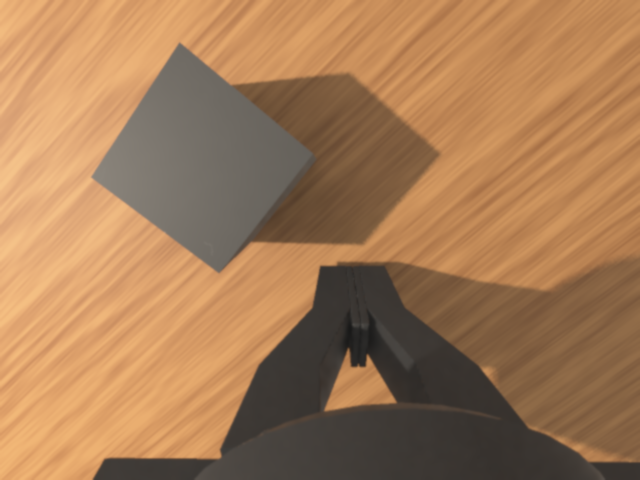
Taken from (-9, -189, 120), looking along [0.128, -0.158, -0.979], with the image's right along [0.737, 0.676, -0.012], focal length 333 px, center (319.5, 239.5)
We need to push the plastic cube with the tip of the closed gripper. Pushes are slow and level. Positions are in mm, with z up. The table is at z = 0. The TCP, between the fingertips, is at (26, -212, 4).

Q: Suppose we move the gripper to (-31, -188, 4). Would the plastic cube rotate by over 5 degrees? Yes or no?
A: Yes
